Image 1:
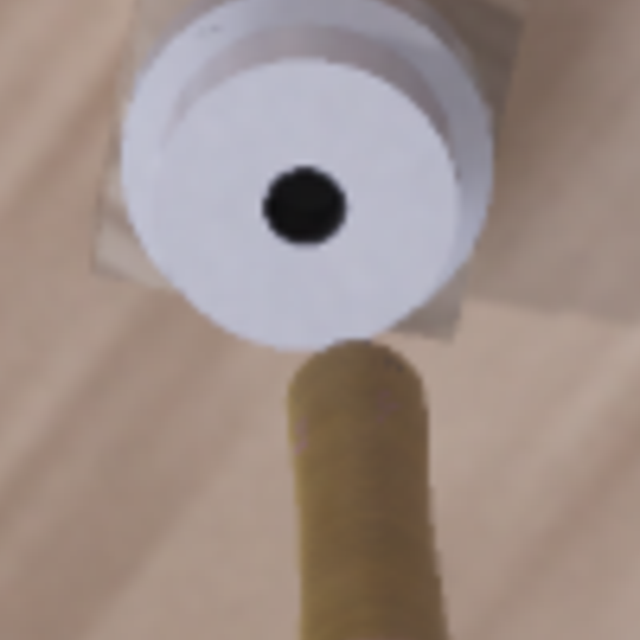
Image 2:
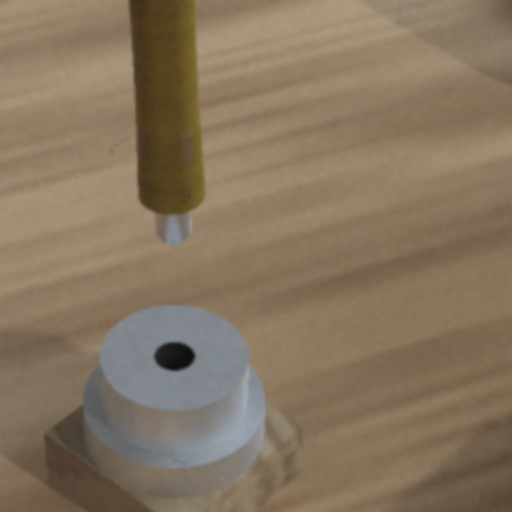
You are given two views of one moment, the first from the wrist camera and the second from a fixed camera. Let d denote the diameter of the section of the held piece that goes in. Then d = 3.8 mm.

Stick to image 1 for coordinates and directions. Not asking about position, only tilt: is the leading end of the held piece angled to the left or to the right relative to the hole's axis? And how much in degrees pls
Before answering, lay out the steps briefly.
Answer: Leading end at (353, 367)
30 mm back along its center line: (371, 599)
If it were straight, that would be at (348, 615)
The difference has a component of 21.6 px to the right
At about 23.25 px/mm, that's 21.6 / 23.25 = 0.9 mm
Its back end leans asin(0.9 / 30) = 2° that way, so its leading end points to the left
=> Left, 2 deg
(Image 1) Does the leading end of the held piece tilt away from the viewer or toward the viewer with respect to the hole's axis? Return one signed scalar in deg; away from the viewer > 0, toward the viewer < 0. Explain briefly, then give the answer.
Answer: If it were straight, the held piece would be seen about 21° from end-on
It's seen about 19° from end-on
Its back end leans 21 - 19 = 2° toward the viewer, so its leading end points away from the viewer
=> 2
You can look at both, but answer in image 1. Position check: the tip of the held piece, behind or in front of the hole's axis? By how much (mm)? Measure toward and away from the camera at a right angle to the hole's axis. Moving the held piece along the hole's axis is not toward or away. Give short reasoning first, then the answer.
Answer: Image 1: leading end at (353, 367), hole at (305, 207)
Image 2: leading end at (173, 235), hole at (174, 356)
Let g be the gap along the axis, d the offset away from image 1's camera, and s the offset to the right in image 1
s ≈ 2.7 mm
In image 1 it looks 7.8 mm out along the axis: 0.32 g + 0.95 d - 0.02 s = 7.8
In image 2 it looks 12.5 mm out along the axis: 0.71 g + 0.59 d + 0.39 s = 12.5
Solving: g = 12.8 mm, d = 3.9 mm
=> Behind, 3.9 mm
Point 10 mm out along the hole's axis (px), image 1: (301, 271)
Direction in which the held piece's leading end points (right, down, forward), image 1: [-0.03, -0.35, 0.94]
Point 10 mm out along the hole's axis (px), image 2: (174, 287)
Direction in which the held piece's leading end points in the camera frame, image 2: [-0.04, 0.67, 0.74]
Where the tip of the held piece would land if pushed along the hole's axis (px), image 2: (173, 325)
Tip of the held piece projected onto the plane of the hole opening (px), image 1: (355, 279)
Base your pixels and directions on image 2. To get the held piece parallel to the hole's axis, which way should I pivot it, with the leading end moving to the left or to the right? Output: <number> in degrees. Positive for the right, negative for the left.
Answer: -2
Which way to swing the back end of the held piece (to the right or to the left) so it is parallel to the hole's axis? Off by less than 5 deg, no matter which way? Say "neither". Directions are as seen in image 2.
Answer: neither
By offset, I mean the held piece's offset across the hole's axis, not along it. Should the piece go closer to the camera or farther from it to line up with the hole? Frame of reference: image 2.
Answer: Closer
